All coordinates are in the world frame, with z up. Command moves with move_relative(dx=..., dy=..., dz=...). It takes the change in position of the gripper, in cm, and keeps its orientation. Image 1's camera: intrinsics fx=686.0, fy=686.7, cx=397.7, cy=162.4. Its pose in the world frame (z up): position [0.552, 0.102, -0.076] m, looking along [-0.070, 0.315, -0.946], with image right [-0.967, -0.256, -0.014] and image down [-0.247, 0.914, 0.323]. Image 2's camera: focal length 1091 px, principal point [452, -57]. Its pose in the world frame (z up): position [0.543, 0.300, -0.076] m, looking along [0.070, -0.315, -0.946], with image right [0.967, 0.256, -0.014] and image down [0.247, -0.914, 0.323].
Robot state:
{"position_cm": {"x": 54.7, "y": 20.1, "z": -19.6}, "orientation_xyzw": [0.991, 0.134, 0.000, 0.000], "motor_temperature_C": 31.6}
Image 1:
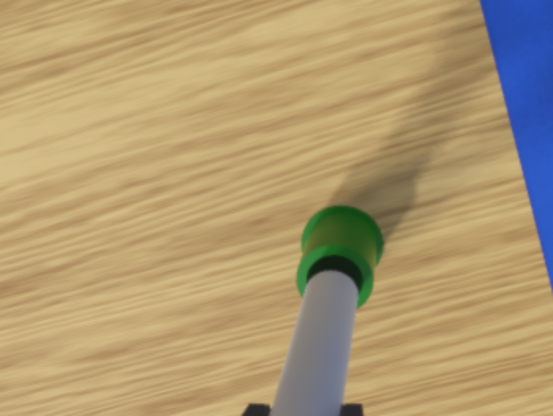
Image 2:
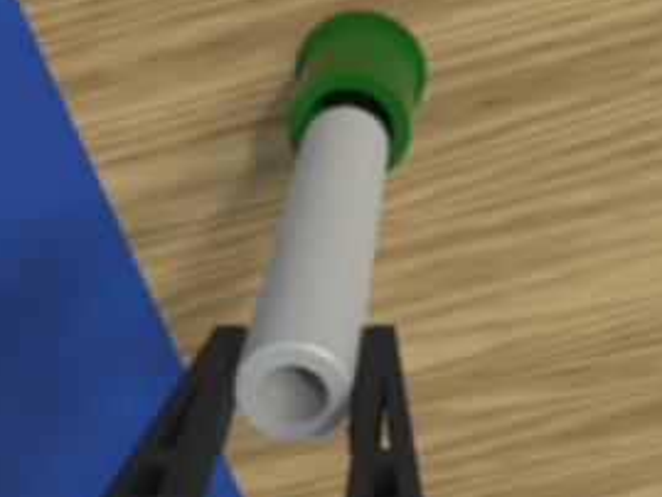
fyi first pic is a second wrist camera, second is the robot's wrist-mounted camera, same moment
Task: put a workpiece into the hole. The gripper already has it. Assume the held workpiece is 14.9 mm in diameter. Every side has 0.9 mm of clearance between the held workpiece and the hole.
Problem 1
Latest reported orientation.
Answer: [0.991, 0.134, 0.000, 0.000]
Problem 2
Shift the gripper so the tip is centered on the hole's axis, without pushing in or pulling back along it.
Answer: move_relative(dx=0.0, dy=-0.1, dz=0.0)
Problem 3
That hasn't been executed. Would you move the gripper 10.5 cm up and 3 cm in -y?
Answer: move_relative(dx=0.0, dy=-3.0, dz=10.5)
